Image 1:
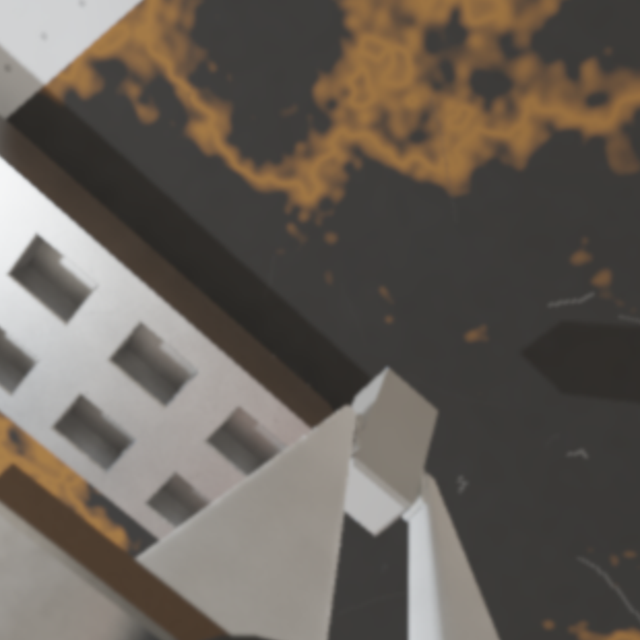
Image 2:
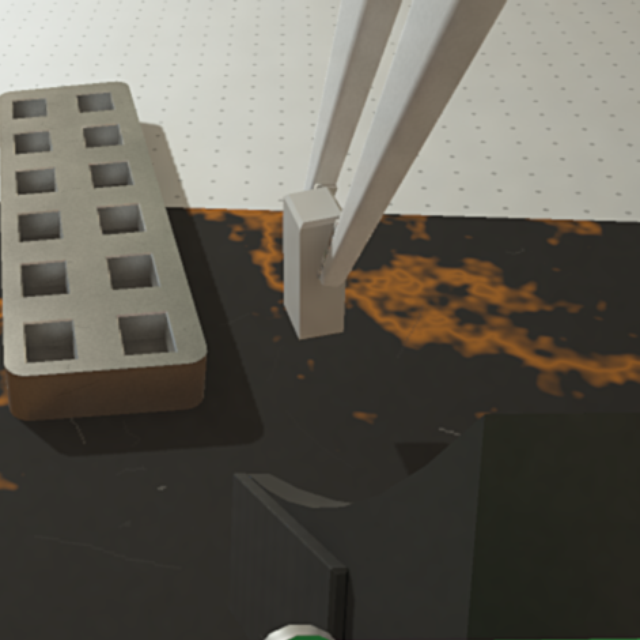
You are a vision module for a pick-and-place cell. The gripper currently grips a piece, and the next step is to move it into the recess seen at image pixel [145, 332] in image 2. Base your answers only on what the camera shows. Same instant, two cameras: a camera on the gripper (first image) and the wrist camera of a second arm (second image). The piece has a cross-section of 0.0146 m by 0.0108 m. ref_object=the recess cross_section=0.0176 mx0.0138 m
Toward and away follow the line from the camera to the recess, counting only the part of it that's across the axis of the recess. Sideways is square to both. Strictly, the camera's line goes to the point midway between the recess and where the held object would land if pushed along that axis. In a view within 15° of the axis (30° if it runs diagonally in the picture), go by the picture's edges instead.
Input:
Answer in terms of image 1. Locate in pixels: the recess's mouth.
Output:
[249, 447]
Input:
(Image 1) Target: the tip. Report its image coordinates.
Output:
[397, 401]
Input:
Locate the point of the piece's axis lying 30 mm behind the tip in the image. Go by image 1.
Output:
[369, 483]
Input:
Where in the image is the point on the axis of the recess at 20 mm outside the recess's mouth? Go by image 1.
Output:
[225, 490]
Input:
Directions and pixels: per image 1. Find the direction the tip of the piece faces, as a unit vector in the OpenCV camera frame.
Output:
[0.22, -0.48, 0.85]
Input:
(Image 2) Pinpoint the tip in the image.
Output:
[312, 320]
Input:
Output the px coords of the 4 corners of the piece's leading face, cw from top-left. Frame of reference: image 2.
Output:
[288, 308], [323, 302], [337, 333], [302, 339]
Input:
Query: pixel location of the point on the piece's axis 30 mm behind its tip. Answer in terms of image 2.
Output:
[314, 223]
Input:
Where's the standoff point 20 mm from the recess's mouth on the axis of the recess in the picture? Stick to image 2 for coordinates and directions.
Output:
[146, 273]
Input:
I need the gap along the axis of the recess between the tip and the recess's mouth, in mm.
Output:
11 mm
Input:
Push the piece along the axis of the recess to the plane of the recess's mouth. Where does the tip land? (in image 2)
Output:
[307, 353]
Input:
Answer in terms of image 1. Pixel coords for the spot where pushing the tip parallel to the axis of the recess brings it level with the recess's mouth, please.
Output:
[402, 381]
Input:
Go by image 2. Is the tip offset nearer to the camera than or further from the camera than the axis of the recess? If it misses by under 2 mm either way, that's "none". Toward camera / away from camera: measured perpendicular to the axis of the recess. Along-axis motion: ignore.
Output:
Nearer
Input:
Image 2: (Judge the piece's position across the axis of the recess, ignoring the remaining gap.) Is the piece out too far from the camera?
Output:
No
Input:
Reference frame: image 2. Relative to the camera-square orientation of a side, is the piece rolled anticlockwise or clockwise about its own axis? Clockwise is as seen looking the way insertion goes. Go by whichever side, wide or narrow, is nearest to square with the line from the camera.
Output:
Anticlockwise
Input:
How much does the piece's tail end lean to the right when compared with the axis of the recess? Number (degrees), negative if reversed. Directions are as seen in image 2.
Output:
-6
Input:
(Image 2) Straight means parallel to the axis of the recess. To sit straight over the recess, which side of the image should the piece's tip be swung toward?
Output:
Left
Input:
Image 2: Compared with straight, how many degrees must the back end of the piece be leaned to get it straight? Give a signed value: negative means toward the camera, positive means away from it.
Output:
+3°
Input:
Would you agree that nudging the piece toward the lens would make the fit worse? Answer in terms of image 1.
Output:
Yes
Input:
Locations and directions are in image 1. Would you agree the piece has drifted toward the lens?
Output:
Yes
